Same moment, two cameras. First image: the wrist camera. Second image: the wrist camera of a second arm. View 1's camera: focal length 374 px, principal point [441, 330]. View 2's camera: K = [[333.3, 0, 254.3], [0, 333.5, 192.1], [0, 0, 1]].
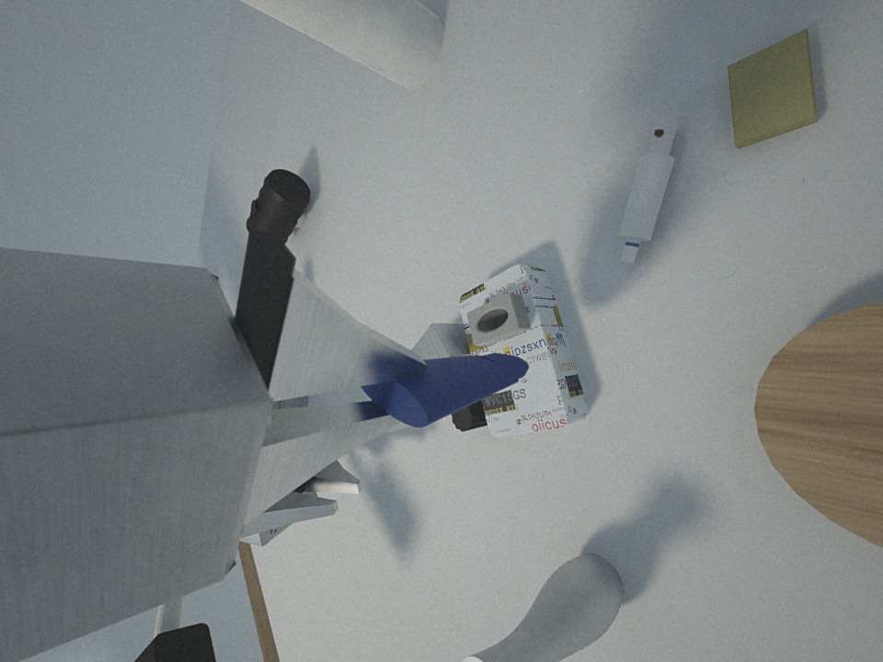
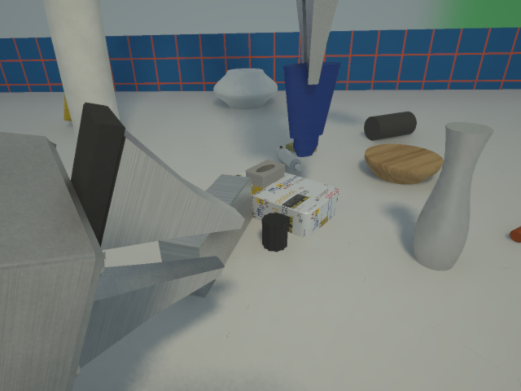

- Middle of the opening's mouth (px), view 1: [490, 320]
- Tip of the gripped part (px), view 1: [517, 363]
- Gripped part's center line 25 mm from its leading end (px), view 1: [477, 372]
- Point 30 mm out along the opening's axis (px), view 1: [447, 319]
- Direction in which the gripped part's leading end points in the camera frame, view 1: [0.75, -0.09, 0.65]
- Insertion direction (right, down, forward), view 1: [0.74, 0.00, 0.68]
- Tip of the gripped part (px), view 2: [304, 155]
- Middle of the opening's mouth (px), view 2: [265, 167]
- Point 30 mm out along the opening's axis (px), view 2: [265, 131]
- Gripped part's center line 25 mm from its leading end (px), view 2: [307, 124]
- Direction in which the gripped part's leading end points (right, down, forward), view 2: [0.00, 0.85, 0.53]
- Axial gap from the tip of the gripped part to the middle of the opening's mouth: 11.0 mm
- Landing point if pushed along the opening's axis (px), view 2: [304, 168]
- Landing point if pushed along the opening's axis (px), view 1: [531, 361]
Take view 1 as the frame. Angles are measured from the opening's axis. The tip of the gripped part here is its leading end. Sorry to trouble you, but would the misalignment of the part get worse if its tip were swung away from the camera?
No
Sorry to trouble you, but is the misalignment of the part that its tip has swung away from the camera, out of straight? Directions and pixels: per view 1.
No
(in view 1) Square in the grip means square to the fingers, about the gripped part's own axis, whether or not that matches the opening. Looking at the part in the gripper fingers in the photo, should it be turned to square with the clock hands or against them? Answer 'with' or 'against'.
with
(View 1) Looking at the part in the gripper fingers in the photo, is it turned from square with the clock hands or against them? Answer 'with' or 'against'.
against
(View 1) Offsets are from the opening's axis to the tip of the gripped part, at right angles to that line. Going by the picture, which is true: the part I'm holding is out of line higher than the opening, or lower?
lower
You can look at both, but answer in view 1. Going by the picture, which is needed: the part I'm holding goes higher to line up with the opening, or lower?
higher
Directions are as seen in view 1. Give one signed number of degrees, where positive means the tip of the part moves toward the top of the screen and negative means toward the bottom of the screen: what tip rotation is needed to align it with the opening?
-5
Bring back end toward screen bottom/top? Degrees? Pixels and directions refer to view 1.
Toward screen top, 5°
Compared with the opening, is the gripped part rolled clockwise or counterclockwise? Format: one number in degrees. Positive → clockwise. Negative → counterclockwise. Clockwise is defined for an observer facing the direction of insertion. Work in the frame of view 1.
33
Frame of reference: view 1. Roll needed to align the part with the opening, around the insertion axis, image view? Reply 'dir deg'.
ccw 33
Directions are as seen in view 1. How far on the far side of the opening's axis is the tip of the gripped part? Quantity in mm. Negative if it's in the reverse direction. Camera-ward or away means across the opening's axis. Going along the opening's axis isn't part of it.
-23.2
